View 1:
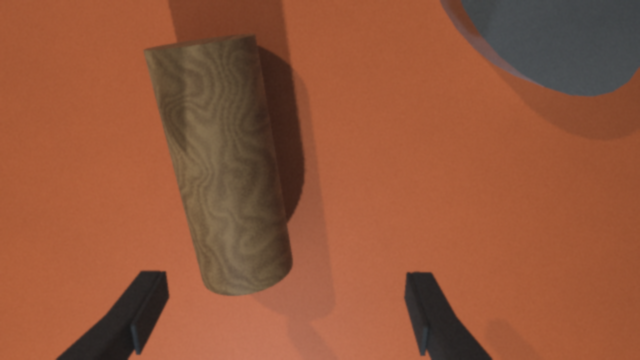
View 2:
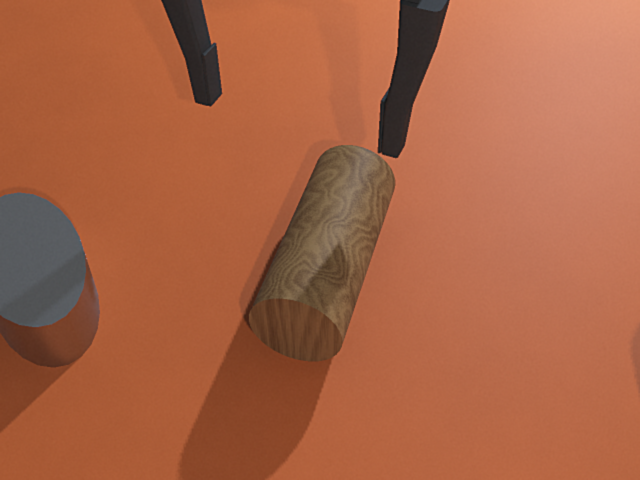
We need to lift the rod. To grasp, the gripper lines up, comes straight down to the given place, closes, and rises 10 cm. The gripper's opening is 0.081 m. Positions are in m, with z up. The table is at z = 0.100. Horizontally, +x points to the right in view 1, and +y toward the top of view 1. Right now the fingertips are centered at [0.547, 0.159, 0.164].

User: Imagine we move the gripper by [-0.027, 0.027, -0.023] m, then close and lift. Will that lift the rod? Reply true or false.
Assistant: false
